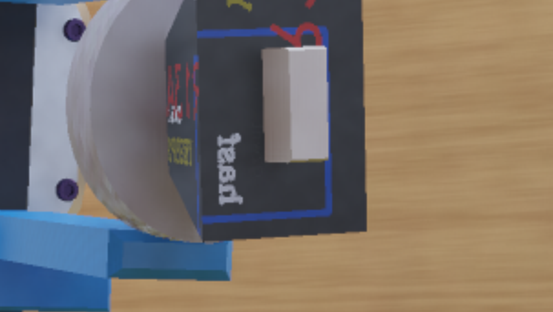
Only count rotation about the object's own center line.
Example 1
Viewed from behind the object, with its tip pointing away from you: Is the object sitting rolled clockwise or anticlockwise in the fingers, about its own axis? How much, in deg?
5° clockwise
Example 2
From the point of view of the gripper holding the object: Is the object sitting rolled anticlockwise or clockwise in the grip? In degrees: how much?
5° clockwise
